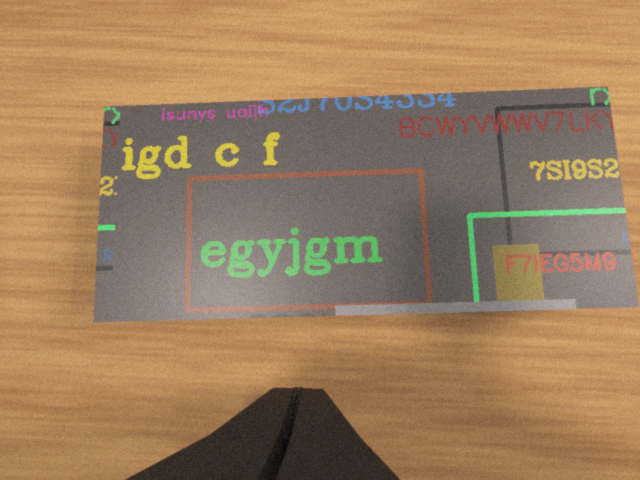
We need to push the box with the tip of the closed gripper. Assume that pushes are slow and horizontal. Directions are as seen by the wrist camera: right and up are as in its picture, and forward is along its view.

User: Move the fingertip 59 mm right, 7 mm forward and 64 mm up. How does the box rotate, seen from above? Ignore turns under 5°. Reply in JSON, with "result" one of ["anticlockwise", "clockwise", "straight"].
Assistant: {"result": "anticlockwise"}
